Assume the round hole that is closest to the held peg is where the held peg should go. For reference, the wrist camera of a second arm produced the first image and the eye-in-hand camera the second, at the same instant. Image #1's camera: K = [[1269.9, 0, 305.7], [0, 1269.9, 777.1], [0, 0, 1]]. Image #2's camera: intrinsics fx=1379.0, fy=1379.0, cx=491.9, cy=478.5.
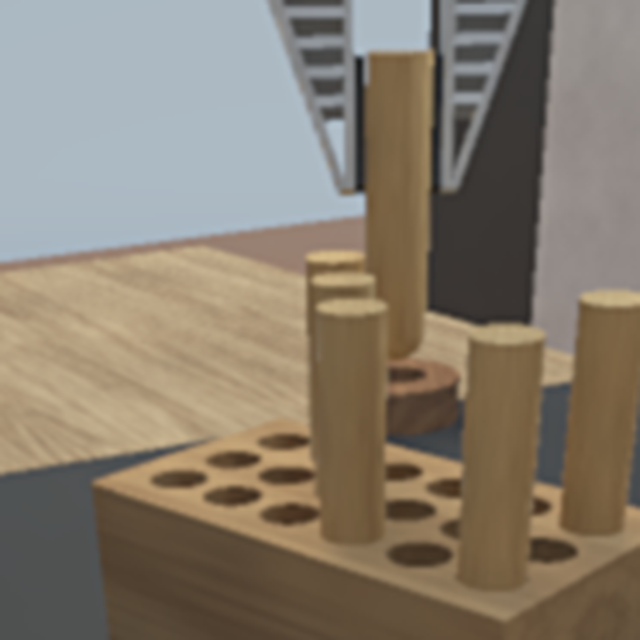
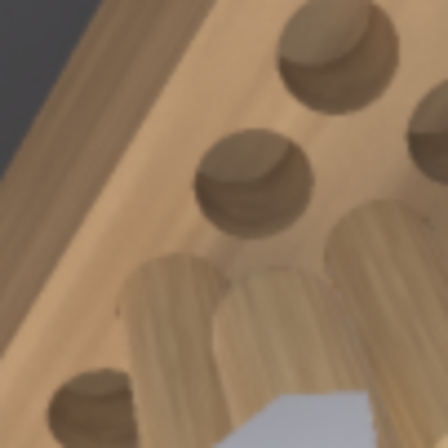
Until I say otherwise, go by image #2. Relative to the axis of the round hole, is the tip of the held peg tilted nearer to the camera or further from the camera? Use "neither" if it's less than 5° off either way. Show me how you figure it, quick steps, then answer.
Tip at [270, 301]
10 mm back along its center line: [288, 355]
If it were straight, that would be at [288, 355]
The difference has a component of 0.0 px nearer to the camera
At about 9.01 px/mm, that's 0.0 / 9.01 = 0.0 mm
Its tail end leans asin(0.0 / 10) = 0° that way
Answer: neither
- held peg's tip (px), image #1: [394, 360]
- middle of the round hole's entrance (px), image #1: [394, 471]
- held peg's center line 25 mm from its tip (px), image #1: [396, 238]
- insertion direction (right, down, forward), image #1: [0.02, 0.84, 0.54]
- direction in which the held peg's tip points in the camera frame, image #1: [0.02, 0.84, 0.54]
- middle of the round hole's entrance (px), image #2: [254, 185]
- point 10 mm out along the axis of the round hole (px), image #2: [269, 226]
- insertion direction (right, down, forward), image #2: [-0.28, -0.60, 0.75]
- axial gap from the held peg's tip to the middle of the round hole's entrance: 24.4 mm
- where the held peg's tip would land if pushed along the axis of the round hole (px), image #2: [234, 190]
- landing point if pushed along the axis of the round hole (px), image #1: [392, 468]
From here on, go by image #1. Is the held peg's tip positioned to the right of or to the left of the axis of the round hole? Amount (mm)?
0.3 mm left
